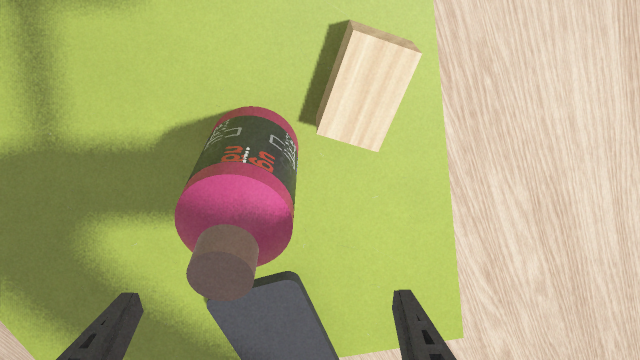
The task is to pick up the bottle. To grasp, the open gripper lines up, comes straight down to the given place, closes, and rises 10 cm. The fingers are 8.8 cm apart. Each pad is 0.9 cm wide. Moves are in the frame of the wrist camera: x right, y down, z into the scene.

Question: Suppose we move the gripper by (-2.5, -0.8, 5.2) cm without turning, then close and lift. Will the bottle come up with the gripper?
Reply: Yes
